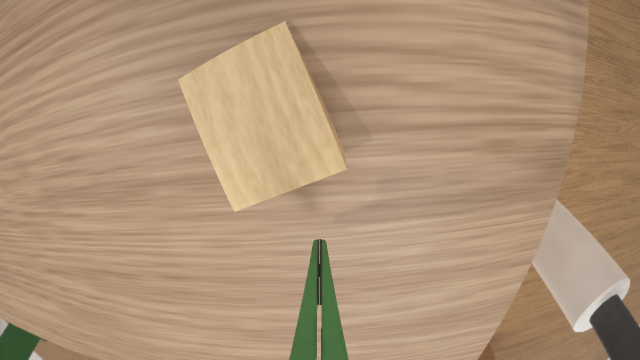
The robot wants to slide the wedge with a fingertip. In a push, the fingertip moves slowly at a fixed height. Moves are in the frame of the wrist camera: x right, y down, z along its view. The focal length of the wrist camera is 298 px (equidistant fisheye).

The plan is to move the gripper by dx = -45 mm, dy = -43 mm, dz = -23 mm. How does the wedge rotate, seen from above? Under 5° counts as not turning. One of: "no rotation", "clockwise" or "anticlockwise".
clockwise
